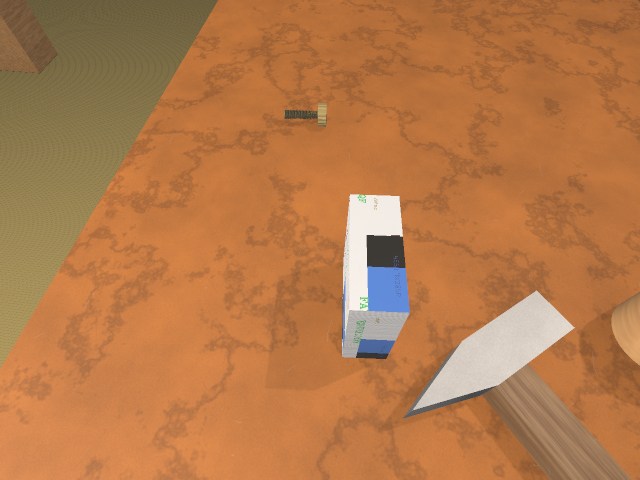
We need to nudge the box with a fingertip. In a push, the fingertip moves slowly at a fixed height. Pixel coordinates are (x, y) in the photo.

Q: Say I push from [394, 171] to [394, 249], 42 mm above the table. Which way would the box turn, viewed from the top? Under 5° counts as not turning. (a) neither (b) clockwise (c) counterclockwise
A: b

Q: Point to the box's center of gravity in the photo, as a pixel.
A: [368, 280]
